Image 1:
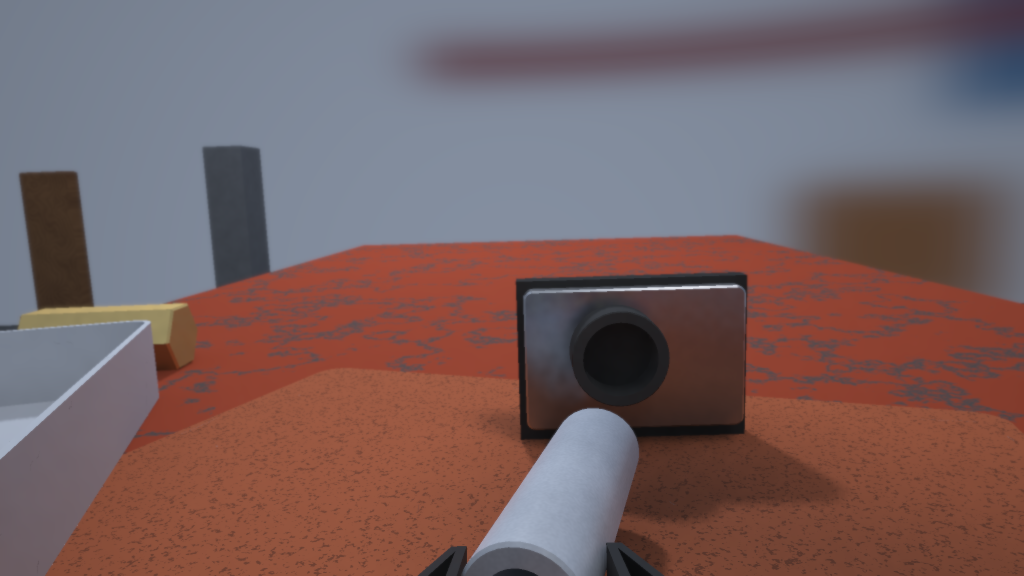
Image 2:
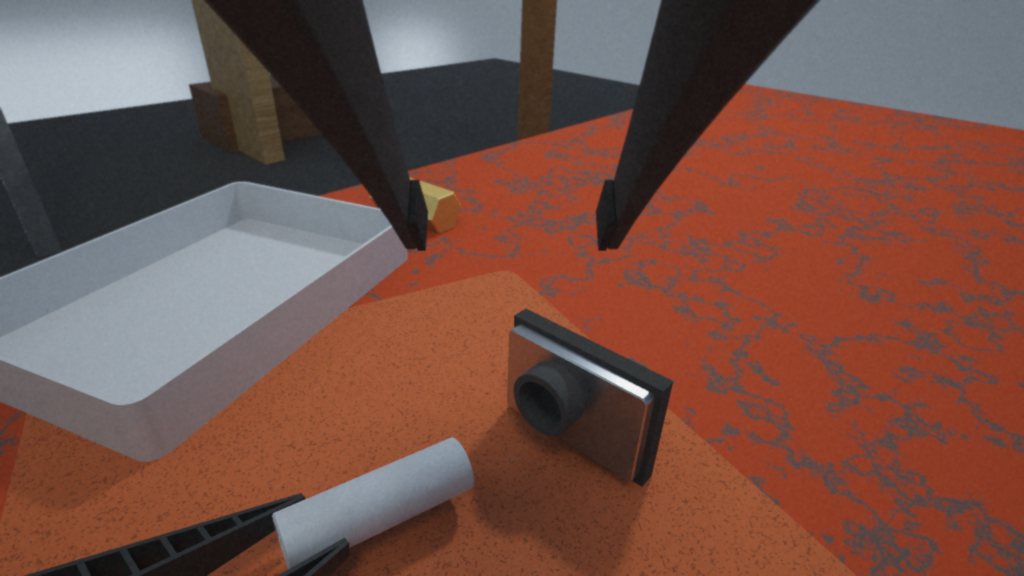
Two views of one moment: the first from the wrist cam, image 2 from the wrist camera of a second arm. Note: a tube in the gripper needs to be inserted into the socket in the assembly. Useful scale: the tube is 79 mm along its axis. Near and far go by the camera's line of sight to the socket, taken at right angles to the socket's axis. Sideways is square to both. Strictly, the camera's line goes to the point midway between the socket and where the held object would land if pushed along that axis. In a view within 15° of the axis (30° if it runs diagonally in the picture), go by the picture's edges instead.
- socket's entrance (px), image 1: [620, 359]
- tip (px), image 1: [596, 449]
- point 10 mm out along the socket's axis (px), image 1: [625, 367]
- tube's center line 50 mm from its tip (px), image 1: [557, 531]
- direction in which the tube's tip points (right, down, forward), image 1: [0.28, -0.14, 0.95]
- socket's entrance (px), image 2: [539, 405]
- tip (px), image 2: [460, 463]
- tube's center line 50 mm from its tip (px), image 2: [353, 511]
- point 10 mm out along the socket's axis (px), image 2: [525, 416]
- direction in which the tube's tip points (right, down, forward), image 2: [0.84, -0.25, 0.49]
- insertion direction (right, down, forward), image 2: [0.66, -0.37, 0.66]
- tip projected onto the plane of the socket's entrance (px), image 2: [517, 417]
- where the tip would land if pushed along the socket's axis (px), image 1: [584, 405]
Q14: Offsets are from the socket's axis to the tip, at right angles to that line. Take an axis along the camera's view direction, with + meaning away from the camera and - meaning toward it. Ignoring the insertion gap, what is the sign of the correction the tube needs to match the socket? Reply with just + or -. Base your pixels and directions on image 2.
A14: -
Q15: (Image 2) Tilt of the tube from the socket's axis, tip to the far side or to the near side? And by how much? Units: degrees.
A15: near side, 8°
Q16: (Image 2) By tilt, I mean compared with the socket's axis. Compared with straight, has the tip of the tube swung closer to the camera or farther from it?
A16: closer
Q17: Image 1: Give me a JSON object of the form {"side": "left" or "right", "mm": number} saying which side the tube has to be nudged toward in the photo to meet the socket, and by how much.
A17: {"side": "right", "mm": 17.4}
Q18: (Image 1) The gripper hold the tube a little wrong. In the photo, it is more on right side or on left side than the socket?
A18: Left side
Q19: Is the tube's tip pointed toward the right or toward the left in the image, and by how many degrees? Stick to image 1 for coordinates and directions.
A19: Toward the right, 14°
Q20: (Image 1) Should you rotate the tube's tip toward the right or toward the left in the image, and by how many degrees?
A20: Toward the left, 14°
